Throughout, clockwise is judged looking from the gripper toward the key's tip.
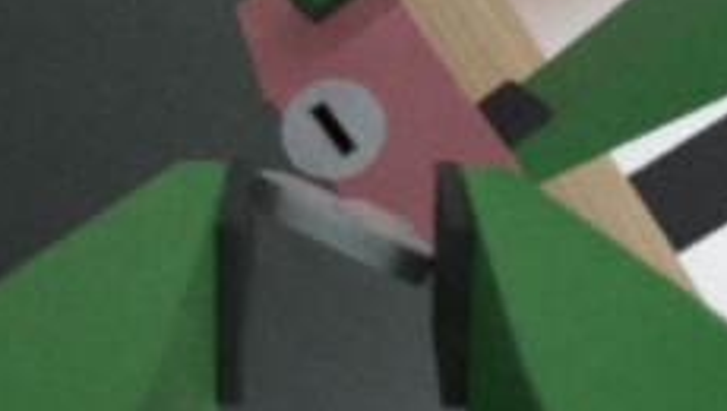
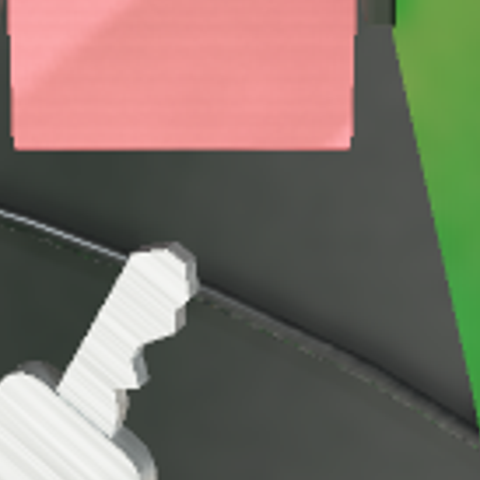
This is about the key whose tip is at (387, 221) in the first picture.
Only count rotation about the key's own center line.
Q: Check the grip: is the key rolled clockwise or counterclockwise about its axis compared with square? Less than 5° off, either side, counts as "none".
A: clockwise

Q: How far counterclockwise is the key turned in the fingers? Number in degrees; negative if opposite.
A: -25

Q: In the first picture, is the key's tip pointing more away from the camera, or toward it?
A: away
